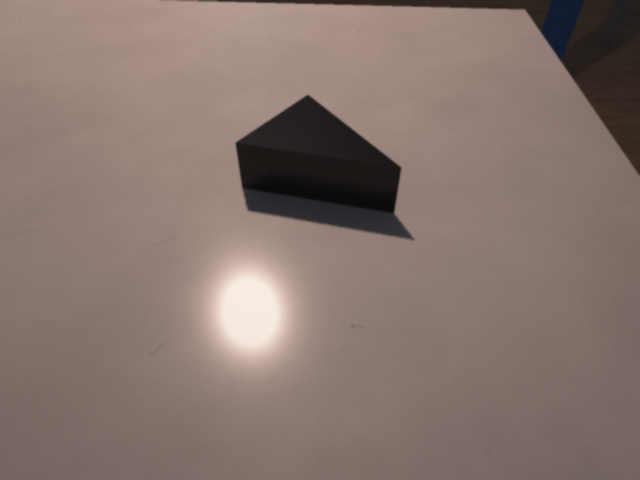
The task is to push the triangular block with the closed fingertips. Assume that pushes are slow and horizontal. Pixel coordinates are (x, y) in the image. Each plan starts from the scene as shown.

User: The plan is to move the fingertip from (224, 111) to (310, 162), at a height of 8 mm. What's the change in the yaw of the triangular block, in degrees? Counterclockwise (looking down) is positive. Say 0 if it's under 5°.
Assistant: 0

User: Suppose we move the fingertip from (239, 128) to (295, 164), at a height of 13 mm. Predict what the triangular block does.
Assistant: It slides, and turns counterclockwise by about 30° (seen from above).

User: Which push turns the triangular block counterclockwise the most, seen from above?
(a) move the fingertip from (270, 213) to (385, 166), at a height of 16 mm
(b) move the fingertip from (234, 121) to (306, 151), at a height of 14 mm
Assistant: (a)

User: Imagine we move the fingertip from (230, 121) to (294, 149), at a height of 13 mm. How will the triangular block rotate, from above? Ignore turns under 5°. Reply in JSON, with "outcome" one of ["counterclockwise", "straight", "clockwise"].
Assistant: {"outcome": "straight"}

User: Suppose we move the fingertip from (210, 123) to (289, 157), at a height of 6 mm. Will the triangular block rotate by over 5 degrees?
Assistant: No.
